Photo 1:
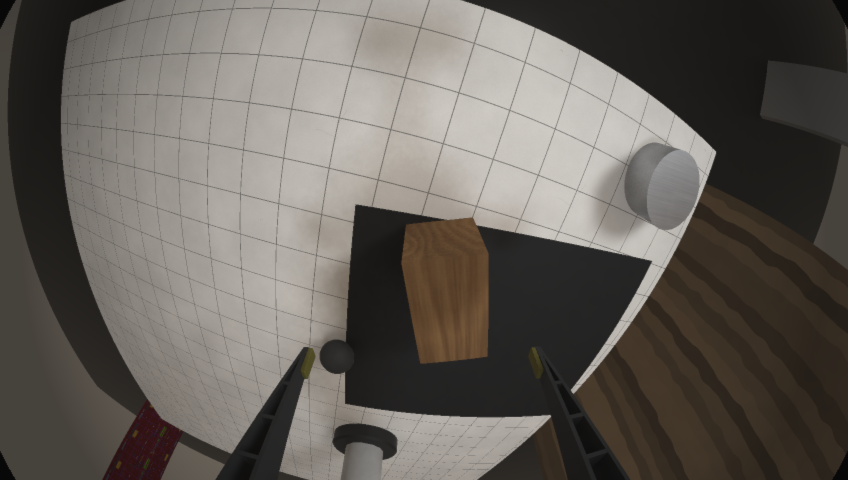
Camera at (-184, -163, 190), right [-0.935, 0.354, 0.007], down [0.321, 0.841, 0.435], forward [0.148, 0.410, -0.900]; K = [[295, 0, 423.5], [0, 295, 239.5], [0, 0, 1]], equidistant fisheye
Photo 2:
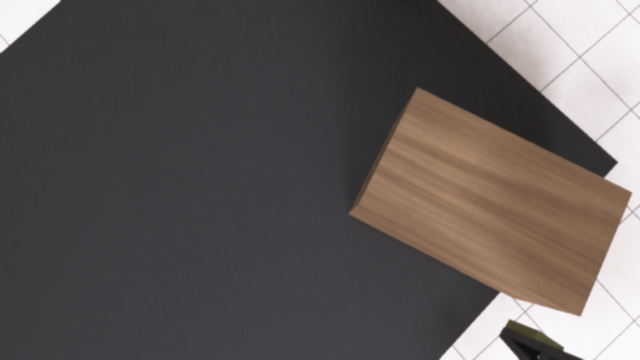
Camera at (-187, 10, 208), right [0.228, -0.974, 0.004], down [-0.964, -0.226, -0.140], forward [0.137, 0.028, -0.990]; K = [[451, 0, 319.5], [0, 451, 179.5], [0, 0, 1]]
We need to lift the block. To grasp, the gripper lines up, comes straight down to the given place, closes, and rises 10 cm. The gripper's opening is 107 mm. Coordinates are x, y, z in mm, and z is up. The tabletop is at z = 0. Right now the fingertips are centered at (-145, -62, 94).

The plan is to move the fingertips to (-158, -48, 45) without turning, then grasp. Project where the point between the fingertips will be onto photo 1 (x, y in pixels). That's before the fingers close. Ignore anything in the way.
(449, 307)

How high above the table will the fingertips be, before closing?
45 mm

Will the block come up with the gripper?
Yes.

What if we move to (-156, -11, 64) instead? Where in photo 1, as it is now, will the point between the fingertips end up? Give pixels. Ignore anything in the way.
(465, 365)

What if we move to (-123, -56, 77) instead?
(388, 348)

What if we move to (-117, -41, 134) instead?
(381, 456)

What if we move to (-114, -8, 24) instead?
(409, 342)
